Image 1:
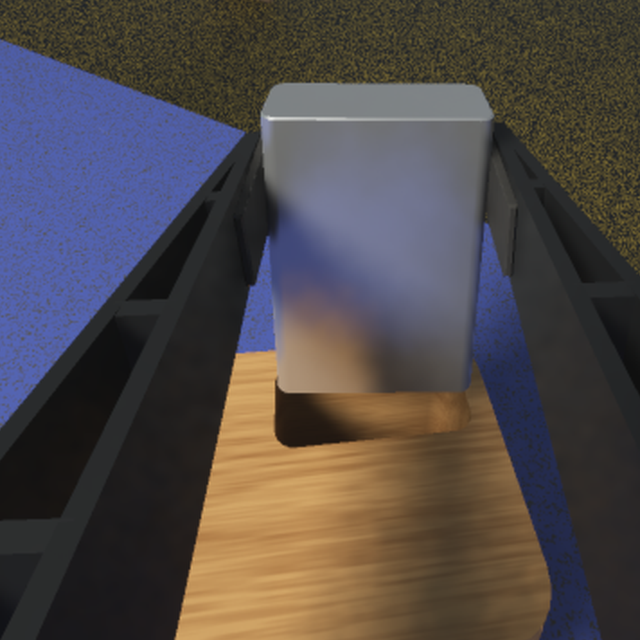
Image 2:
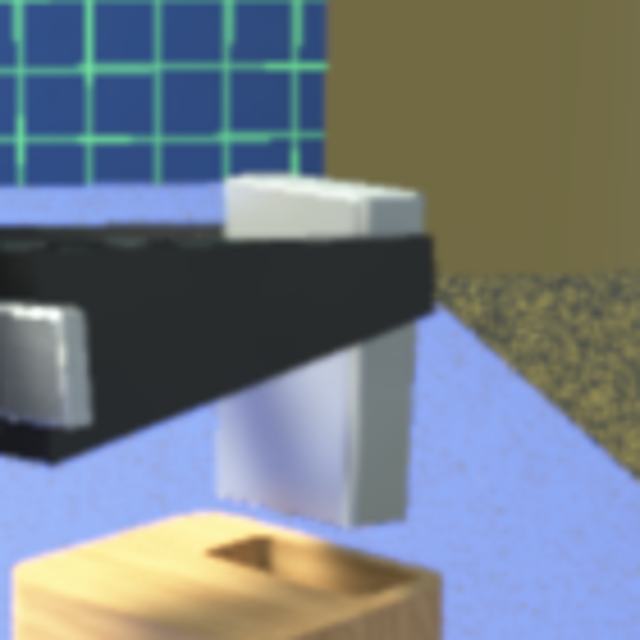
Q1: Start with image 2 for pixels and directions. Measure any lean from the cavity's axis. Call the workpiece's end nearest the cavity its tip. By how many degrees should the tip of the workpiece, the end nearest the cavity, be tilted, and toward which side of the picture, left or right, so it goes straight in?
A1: 2° to the right
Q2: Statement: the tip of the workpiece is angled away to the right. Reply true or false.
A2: false
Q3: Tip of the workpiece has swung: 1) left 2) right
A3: 1
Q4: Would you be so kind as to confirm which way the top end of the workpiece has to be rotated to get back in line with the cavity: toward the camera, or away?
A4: Toward
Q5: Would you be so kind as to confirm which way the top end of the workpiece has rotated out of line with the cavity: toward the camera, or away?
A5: Away
